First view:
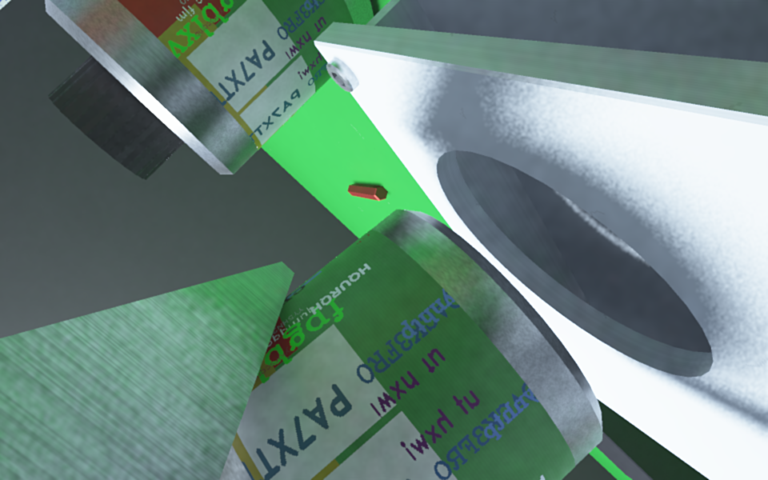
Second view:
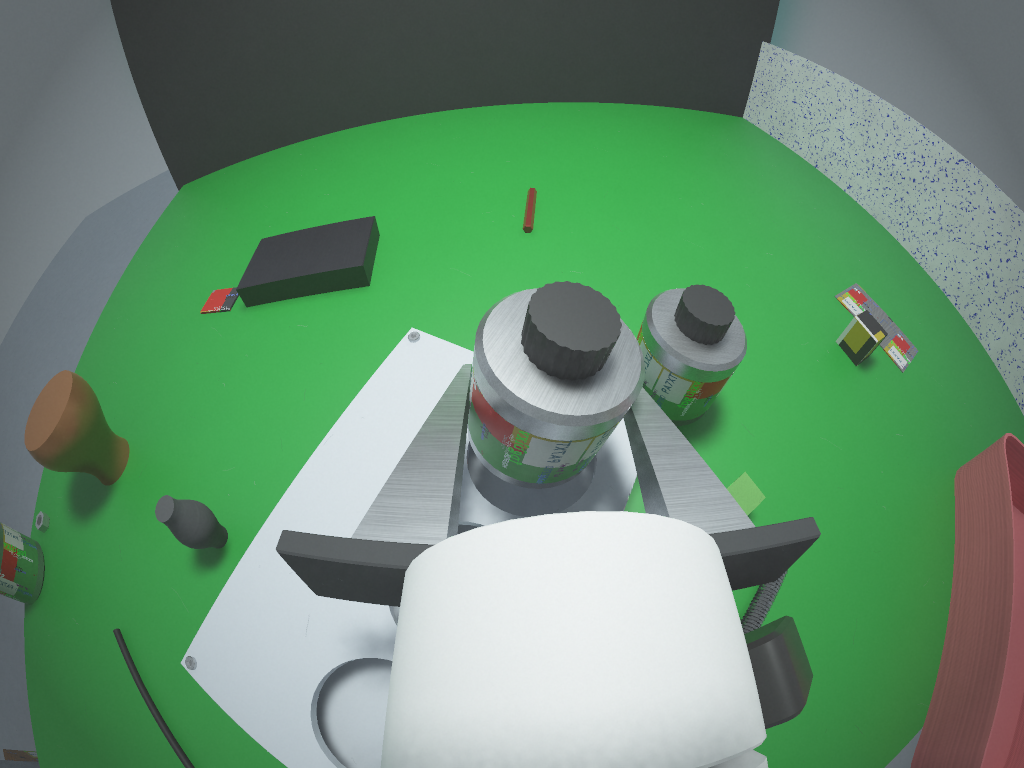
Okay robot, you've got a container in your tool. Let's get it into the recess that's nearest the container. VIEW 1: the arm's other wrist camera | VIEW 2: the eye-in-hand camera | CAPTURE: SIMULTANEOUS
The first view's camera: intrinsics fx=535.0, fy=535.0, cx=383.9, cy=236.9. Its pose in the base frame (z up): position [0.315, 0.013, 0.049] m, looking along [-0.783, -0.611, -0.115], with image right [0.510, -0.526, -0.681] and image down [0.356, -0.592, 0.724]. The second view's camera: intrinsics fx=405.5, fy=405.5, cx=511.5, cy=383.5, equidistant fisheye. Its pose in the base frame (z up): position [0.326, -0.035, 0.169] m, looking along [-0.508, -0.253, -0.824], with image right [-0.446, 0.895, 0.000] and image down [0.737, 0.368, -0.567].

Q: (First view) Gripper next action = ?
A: Swing the container's rear end 7° right and 4° farther from the camera, pivoting on its leading end. Move the container 2.0 mm right and 4.5 mm closer to the camera. Then slide it straight in.
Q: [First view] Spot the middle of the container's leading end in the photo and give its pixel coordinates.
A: (493, 315)
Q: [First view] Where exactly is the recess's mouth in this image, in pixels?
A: (554, 265)
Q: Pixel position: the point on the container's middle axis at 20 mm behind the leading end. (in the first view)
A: (403, 394)
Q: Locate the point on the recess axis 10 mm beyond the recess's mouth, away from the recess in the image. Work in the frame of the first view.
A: (514, 310)
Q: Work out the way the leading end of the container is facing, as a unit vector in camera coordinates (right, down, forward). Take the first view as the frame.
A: [0.77, -0.62, 0.15]
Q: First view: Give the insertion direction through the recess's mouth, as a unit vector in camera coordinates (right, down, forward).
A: [0.68, -0.72, 0.11]
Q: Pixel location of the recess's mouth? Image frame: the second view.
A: (532, 454)
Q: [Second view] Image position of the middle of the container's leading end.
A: (532, 428)
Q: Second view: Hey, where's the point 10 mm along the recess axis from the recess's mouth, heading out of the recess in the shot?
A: (533, 443)
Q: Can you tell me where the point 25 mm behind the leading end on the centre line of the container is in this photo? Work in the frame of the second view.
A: (546, 392)
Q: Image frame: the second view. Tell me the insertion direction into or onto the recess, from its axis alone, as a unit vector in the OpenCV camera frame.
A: [0.00, 0.57, 0.82]
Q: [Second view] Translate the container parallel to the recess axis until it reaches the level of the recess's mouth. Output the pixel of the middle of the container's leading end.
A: (531, 443)
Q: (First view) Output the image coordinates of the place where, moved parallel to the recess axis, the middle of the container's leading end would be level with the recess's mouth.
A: (540, 263)
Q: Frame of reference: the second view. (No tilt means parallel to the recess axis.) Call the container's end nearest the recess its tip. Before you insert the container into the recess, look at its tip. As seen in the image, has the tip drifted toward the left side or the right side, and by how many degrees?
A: The left side, 8 degrees
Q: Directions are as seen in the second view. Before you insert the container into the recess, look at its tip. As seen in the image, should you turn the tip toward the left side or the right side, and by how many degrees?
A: The right side, 8 degrees
